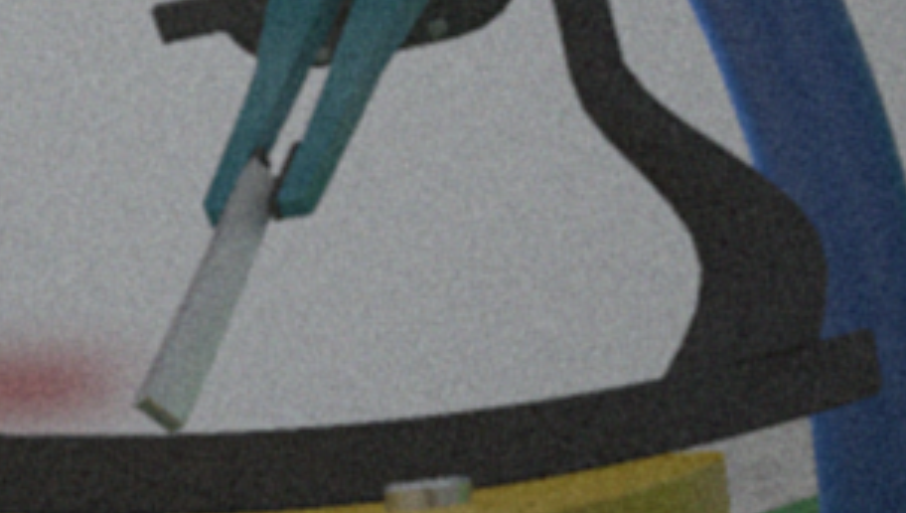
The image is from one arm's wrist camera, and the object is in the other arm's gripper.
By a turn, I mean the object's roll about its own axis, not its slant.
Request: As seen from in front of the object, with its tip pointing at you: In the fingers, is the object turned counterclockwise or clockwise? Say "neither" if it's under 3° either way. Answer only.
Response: Counterclockwise
